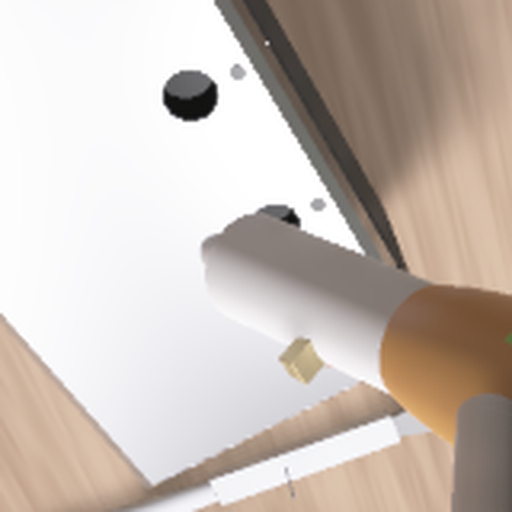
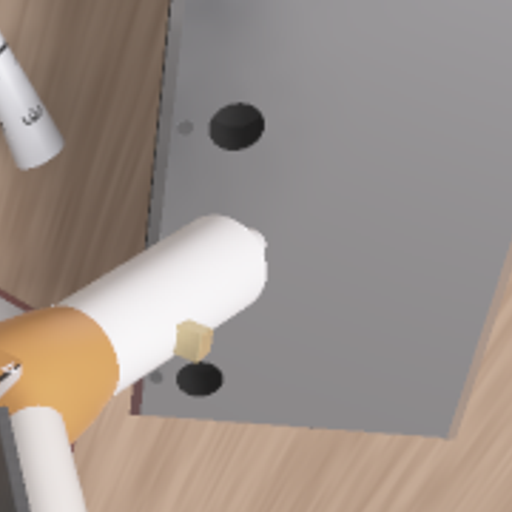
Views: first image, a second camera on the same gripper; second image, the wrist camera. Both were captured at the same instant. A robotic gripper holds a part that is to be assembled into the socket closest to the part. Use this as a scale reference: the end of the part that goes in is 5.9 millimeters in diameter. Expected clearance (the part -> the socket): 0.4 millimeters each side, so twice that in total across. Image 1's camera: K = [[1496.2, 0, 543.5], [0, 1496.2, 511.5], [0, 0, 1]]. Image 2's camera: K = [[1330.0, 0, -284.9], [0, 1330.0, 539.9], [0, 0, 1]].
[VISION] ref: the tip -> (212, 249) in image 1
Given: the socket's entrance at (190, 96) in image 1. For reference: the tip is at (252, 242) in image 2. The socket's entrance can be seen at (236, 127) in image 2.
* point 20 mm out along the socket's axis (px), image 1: (212, 185)
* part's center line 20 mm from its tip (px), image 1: (340, 307)
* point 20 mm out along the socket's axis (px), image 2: (231, 213)
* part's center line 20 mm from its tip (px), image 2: (142, 313)
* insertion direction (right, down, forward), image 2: [0.28, -0.71, 0.64]
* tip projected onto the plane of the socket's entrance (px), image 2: (257, 115)
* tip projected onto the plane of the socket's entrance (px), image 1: (181, 115)

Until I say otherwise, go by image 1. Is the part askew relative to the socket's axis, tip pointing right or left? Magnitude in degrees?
33 degrees left

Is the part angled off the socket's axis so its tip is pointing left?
yes

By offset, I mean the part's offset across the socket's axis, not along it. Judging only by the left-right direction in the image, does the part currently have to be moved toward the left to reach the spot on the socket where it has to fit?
No

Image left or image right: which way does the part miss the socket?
Image left

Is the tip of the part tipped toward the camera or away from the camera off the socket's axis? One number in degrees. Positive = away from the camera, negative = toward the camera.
6

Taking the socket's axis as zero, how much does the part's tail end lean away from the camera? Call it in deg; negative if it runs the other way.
-6

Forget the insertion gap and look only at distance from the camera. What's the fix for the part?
Move it toward the camera.

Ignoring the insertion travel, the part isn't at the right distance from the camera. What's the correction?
Bring it closer to the camera.

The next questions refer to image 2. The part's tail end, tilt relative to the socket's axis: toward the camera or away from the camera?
toward

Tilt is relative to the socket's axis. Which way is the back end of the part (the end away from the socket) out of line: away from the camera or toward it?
Toward it
